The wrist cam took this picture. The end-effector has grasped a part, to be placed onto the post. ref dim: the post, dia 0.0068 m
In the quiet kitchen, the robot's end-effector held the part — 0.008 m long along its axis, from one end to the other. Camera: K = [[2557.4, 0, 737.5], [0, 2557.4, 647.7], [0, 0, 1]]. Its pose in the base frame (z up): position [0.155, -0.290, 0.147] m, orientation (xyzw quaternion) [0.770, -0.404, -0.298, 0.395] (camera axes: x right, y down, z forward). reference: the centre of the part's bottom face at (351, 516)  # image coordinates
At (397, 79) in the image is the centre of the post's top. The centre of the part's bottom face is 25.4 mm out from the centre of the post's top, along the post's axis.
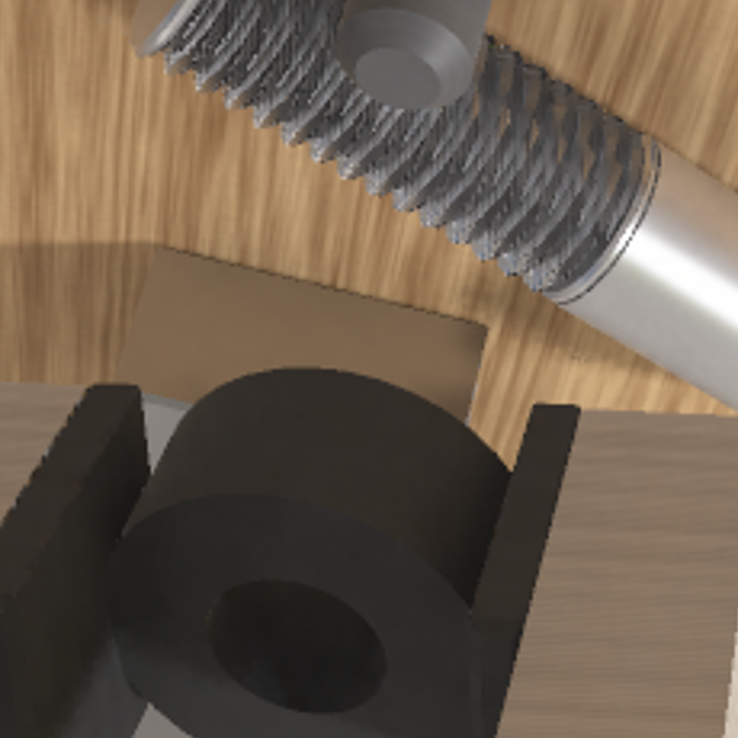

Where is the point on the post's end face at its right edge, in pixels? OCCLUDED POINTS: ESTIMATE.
(439, 92)
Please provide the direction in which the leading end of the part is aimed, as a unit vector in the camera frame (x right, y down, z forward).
[0.17, -0.69, 0.70]
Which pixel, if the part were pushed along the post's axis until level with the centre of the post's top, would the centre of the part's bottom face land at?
(465, 84)
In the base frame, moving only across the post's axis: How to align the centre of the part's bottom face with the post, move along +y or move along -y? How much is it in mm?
+y, 2.8 mm
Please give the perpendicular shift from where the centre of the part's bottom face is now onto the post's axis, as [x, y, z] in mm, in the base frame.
[-1.8, 2.8, 0.0]
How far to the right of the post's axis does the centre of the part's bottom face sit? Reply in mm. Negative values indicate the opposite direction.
+3.2
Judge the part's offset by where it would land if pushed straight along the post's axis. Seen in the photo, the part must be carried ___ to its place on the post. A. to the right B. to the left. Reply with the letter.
B
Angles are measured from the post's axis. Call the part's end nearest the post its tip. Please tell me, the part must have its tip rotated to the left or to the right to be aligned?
To the left.
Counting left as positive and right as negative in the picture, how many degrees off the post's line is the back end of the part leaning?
6°
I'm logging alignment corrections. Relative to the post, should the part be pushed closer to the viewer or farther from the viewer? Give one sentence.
It should be pushed farther from the viewer.
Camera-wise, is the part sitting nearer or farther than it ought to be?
nearer
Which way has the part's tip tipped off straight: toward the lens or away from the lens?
Away from the lens, by 13°.
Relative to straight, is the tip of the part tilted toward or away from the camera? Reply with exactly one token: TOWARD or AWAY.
AWAY
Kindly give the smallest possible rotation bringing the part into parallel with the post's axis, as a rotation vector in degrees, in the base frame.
[9, -11, 0]
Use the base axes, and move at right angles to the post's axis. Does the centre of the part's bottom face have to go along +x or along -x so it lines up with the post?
-x
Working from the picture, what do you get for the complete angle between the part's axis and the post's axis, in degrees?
14 degrees
